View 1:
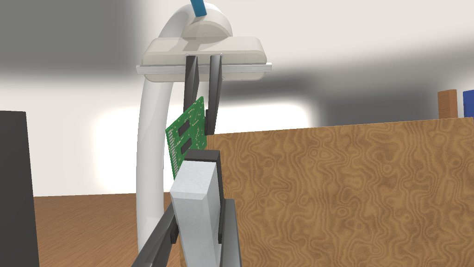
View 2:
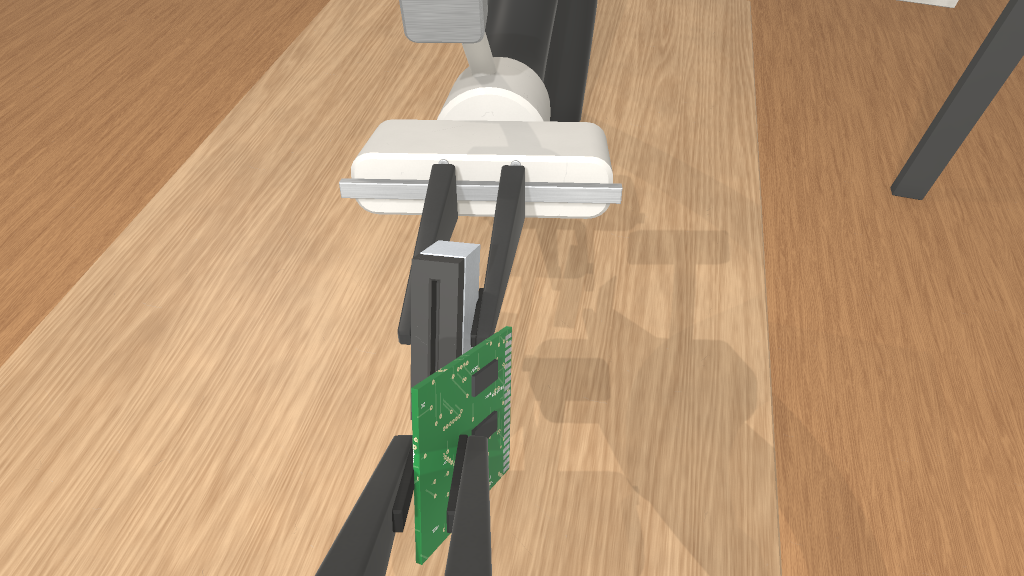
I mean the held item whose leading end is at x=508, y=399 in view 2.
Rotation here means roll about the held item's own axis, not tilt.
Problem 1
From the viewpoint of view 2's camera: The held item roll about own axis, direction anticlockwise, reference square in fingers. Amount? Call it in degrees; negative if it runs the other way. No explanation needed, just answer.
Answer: 0

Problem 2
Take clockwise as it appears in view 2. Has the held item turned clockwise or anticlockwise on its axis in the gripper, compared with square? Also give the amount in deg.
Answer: 0 degrees

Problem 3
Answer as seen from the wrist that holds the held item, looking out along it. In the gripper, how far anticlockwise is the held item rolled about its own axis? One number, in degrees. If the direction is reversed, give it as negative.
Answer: 0

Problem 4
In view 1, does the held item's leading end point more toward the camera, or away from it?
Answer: toward
